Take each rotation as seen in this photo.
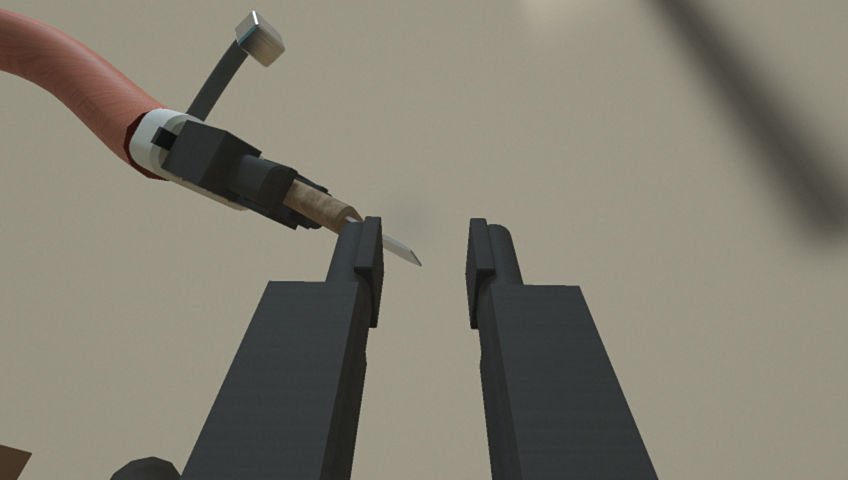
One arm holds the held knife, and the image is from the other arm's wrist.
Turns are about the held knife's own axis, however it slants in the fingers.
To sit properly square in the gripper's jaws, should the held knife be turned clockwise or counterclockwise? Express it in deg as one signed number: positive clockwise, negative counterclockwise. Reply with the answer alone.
-18
